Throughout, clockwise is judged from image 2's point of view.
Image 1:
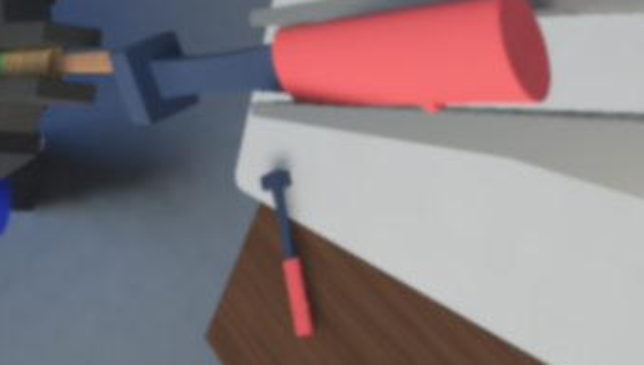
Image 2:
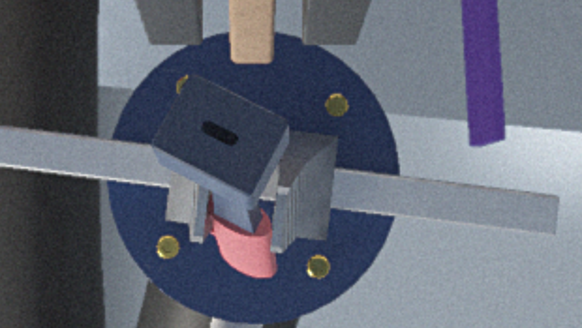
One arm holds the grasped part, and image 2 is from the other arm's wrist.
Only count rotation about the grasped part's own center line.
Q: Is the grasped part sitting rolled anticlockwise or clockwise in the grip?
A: clockwise
